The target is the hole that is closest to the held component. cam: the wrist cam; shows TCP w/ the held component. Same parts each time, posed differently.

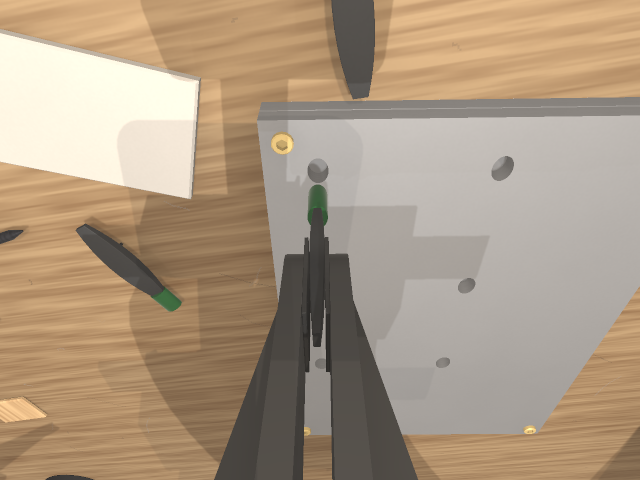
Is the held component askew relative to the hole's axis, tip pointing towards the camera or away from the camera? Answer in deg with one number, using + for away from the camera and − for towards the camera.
0.0
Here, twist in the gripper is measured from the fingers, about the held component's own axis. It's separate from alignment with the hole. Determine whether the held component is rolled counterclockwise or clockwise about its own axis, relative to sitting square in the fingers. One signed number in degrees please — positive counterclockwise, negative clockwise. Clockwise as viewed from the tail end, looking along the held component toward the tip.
0.0
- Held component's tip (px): [317, 195]
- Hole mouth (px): [317, 171]
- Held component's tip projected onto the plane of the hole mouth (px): [317, 171]

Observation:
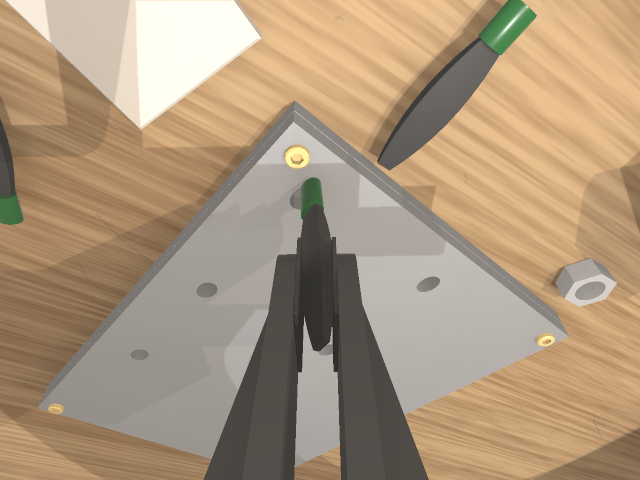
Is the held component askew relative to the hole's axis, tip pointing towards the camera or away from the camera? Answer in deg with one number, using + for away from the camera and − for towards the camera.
-4.6
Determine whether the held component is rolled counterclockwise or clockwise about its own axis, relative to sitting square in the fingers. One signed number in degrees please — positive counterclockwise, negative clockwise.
-31.2
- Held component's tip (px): [310, 187]
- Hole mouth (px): [302, 198]
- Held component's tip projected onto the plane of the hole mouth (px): [310, 185]

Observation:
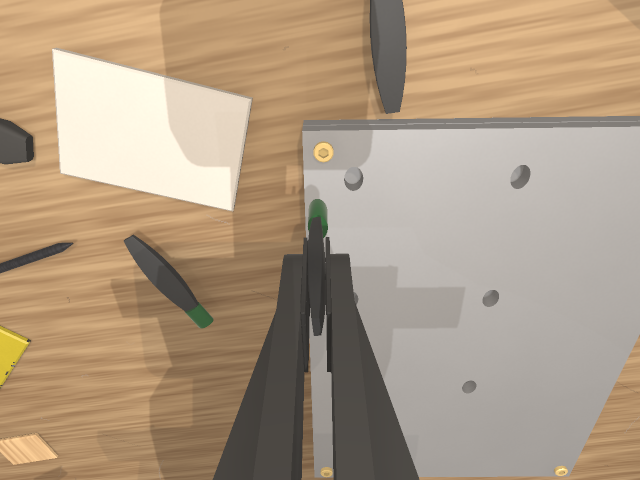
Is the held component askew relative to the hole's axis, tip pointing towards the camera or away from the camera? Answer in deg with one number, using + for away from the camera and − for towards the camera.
0.0
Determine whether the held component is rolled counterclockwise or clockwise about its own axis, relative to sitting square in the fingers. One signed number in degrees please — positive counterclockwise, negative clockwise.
4.8
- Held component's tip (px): [318, 210]
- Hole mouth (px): [353, 179]
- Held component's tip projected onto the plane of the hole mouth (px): [318, 177]

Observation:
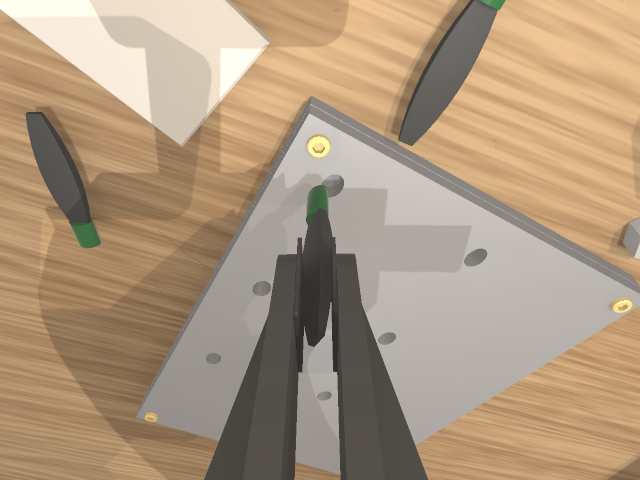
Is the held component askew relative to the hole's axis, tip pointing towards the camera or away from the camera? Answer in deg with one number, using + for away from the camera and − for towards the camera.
-1.1
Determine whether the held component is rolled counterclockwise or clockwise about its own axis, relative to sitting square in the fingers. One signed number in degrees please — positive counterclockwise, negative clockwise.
-29.4
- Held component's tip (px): [317, 195]
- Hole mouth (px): [332, 186]
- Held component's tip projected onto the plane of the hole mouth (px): [318, 179]

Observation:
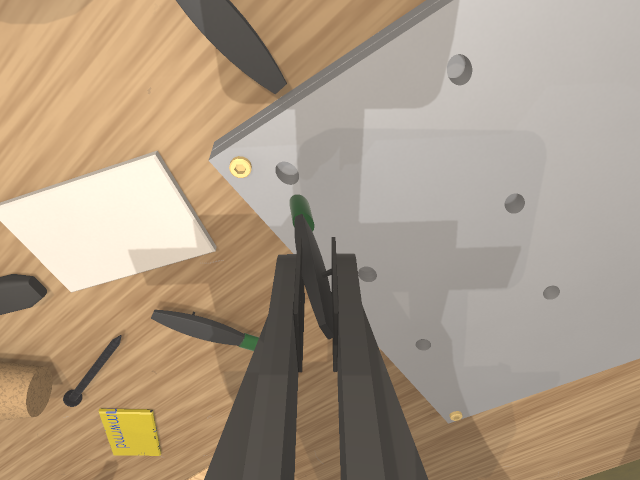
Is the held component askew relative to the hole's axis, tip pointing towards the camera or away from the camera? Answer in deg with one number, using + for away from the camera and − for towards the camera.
4.0
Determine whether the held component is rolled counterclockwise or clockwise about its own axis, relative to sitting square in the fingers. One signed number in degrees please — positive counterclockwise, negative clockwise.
23.5
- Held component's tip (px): [299, 204]
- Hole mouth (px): [287, 173]
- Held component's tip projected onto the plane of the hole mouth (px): [298, 180]

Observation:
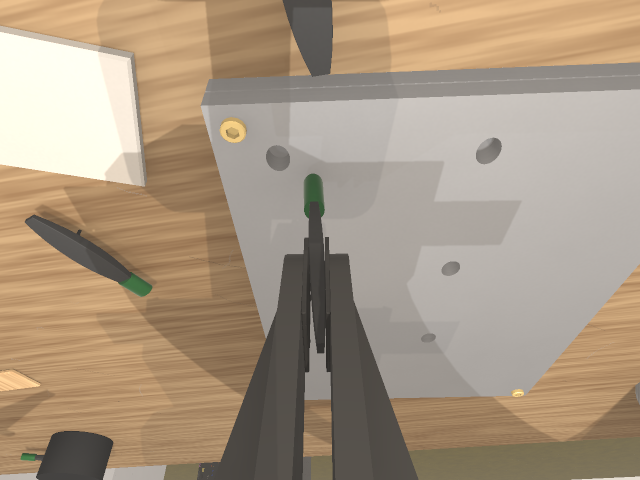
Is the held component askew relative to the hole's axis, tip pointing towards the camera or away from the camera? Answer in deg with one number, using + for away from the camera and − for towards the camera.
0.2
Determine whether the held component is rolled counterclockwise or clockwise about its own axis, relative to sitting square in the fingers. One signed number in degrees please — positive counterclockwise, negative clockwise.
0.0
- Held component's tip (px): [313, 183]
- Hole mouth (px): [278, 158]
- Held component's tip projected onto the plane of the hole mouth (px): [313, 176]

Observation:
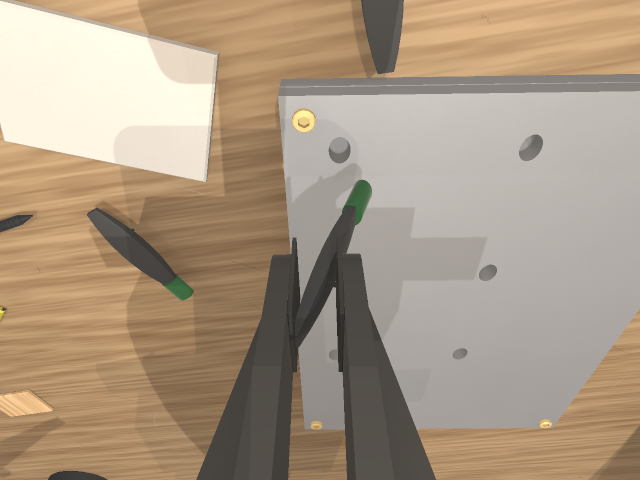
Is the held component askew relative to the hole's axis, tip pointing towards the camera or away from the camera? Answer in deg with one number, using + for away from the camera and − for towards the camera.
-3.5
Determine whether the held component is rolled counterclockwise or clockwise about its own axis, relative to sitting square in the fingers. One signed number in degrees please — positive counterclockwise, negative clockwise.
1.1
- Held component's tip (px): [362, 190]
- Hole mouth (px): [339, 150]
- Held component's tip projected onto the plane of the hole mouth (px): [359, 162]

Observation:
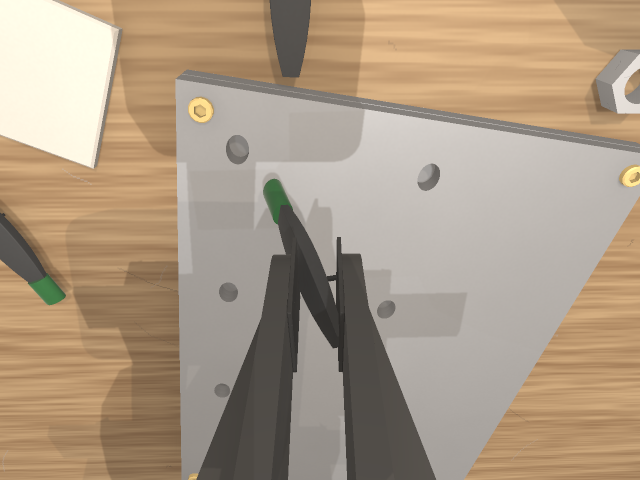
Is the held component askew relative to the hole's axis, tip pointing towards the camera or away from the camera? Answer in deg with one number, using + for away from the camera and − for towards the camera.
-9.1
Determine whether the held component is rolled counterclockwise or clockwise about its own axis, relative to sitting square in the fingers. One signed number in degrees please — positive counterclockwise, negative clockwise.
-12.4
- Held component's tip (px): [272, 189]
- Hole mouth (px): [237, 149]
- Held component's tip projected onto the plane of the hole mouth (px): [274, 175]
